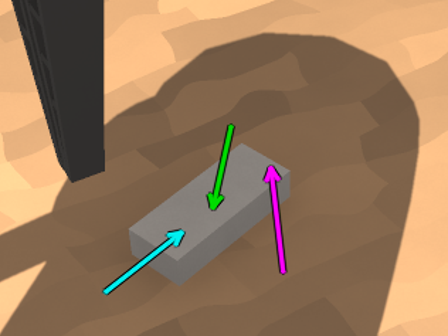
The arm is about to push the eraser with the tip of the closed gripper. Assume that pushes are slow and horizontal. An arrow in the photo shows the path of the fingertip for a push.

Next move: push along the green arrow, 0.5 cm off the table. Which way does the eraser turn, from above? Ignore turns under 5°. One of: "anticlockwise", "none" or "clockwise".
clockwise
